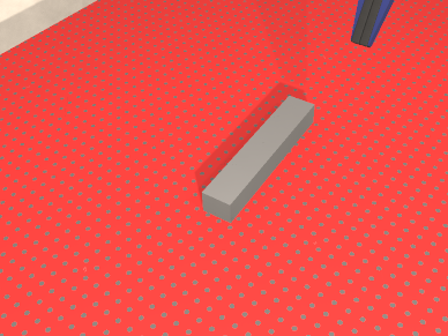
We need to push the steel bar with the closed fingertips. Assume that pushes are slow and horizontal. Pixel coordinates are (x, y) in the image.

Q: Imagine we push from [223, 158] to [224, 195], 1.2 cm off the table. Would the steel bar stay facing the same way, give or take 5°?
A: No.
